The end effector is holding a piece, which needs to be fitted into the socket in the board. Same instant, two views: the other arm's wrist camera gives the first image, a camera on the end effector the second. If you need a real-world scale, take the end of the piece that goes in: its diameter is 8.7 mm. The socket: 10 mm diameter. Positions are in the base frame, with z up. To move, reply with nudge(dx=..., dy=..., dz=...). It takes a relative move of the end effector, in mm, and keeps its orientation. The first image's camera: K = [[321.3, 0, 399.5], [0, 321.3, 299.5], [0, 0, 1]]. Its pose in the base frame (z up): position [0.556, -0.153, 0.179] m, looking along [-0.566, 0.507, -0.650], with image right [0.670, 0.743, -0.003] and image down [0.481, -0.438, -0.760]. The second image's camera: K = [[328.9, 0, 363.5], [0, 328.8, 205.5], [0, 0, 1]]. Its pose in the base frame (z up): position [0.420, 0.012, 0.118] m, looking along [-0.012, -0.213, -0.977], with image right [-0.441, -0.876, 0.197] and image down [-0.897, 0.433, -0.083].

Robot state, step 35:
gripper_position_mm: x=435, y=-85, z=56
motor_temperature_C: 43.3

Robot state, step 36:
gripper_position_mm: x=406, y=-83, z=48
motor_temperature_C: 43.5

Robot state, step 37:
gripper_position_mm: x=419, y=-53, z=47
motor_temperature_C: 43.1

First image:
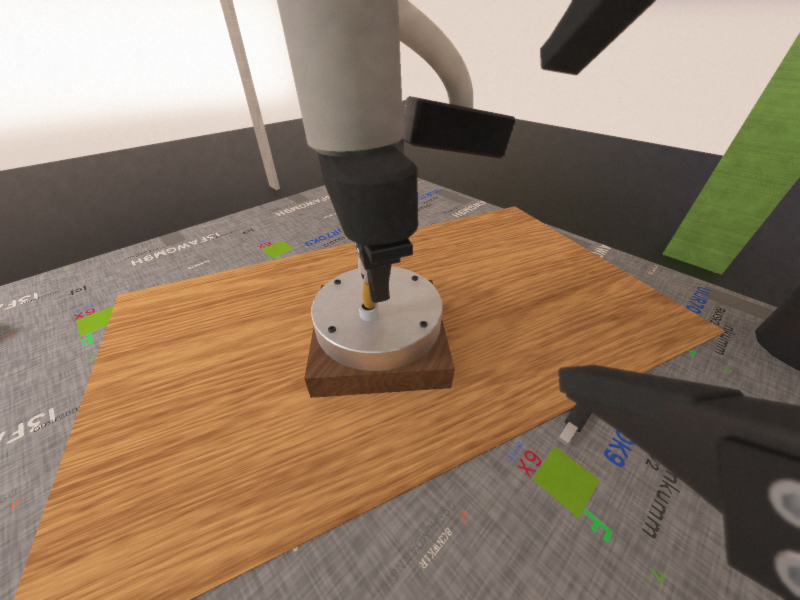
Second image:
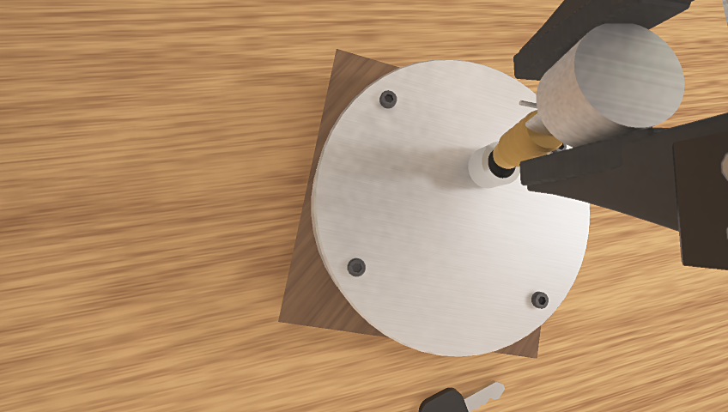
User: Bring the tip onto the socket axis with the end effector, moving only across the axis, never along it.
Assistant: nudge(dx=-2, dy=0, dz=0)
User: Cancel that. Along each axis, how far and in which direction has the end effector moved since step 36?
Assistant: x=13, y=30, z=-1
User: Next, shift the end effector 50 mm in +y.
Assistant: nudge(dx=0, dy=50, dz=0)
